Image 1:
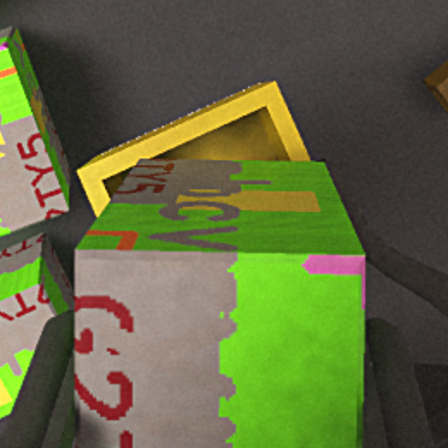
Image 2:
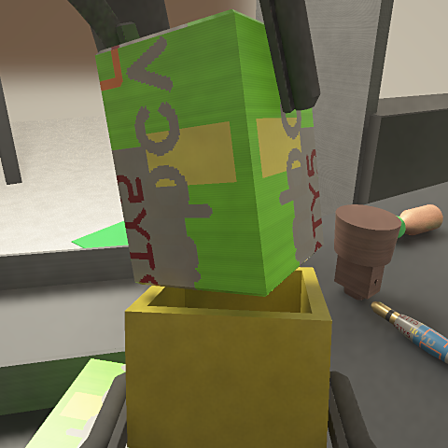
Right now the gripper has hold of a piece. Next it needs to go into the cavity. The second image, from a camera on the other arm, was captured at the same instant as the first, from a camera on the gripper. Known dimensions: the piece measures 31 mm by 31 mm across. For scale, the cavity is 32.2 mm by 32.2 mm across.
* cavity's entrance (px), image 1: (221,225)
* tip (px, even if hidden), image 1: (230,249)
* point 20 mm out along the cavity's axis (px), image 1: (227,249)
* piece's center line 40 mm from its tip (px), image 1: (220,365)
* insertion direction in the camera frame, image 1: [-0.06, 0.08, 1.00]
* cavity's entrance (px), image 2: (236,285)
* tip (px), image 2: (235,265)
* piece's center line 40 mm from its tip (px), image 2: (211,80)
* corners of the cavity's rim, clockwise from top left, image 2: (184,265), (302,270), (312,313), (147,305)
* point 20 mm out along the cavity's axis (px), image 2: (238,200)
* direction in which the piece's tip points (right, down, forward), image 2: [0.12, 0.98, 0.18]
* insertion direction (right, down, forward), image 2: [-0.02, 0.99, 0.11]
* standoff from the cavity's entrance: 5.6 mm
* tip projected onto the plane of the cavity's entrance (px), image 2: (235,289)
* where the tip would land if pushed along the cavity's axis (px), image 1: (228,242)
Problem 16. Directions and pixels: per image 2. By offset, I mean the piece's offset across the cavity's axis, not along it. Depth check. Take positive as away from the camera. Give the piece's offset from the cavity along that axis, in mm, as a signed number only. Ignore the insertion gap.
-3.3
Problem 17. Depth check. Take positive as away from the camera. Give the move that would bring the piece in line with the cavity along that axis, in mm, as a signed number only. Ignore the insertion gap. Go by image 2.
+3.3
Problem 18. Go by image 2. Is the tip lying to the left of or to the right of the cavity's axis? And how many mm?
left, 0.4 mm
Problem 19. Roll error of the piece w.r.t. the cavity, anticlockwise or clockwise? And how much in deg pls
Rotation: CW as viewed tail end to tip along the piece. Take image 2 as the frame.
clockwise, 25°
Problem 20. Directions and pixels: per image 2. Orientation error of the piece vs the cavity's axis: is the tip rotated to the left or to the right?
right
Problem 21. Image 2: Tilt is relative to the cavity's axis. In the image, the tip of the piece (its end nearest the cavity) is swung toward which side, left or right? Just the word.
right
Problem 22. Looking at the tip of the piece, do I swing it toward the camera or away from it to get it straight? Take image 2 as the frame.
Toward
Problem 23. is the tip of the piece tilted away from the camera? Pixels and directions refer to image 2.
yes
